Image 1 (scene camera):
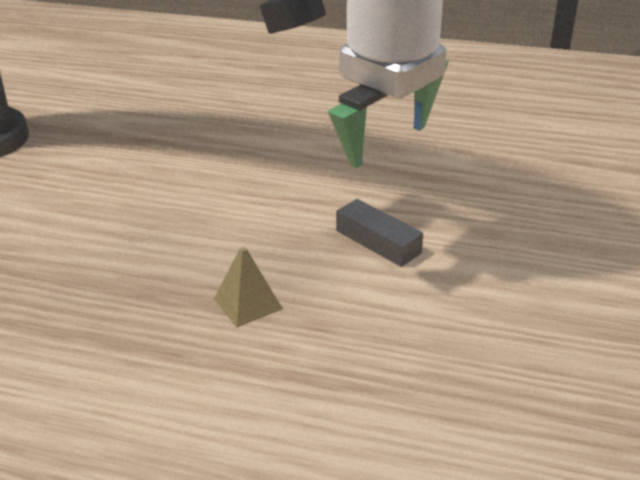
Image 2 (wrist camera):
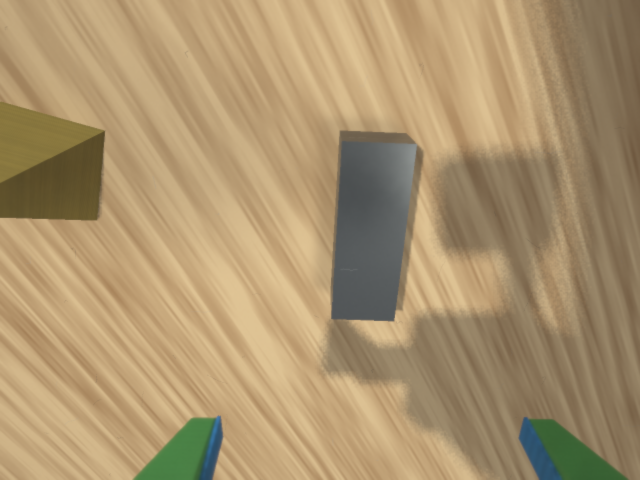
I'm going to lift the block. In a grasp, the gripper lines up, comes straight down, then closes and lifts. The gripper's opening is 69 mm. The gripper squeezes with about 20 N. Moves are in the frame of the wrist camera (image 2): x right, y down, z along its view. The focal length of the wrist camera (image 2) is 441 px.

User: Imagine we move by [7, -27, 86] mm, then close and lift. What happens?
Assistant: It's held firmly, and lifts cleanly.

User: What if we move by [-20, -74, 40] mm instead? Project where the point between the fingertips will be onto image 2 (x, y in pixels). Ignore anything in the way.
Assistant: [294, 145]

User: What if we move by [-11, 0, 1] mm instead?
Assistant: [325, 425]
